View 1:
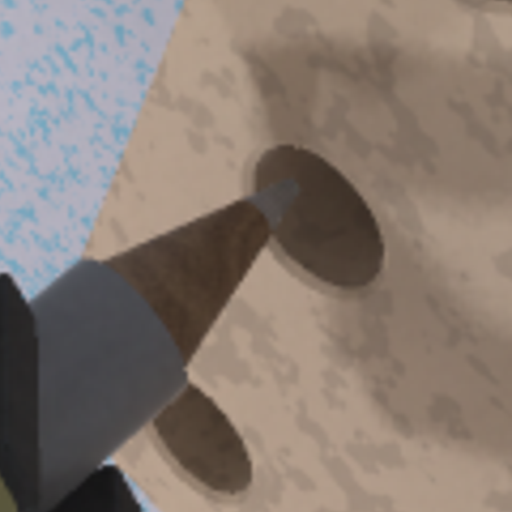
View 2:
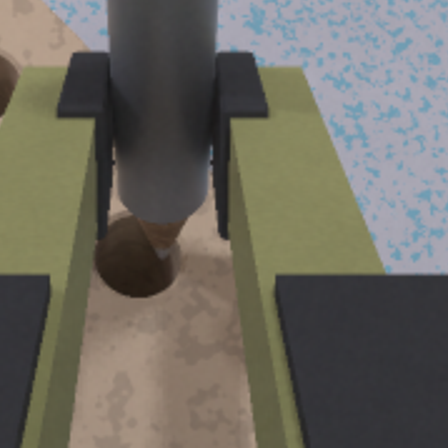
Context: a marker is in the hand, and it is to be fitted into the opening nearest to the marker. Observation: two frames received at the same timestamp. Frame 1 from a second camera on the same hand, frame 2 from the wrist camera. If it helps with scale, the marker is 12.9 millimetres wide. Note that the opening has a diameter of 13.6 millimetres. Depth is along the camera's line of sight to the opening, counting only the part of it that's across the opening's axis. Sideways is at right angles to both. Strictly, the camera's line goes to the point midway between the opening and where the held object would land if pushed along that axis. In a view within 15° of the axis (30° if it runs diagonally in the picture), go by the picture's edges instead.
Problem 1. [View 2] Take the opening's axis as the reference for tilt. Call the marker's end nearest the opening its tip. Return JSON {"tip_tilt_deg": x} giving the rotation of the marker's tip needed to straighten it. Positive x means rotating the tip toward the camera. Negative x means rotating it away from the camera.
{"tip_tilt_deg": -8}

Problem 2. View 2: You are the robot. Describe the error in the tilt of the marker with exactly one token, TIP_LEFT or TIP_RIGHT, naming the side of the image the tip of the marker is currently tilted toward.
TIP_RIGHT

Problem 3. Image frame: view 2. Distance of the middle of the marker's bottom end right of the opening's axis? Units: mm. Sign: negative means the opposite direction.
3.6

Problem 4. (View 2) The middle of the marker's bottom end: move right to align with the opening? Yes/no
no
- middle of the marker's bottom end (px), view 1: [294, 184]
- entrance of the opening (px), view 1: [311, 221]
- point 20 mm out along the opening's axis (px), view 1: [152, 355]
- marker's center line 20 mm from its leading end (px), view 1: [119, 334]
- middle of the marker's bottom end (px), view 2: [162, 254]
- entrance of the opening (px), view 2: [138, 254]
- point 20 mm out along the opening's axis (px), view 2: [152, 200]
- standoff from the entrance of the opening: 0.3 mm
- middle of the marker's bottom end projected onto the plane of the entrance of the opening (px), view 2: [162, 255]
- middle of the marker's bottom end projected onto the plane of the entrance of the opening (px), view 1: [296, 182]

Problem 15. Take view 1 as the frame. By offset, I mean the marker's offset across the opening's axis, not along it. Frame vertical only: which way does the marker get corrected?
Toward the bottom

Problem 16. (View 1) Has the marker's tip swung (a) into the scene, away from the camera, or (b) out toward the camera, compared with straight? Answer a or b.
b

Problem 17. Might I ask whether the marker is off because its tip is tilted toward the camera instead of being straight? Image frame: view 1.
Yes
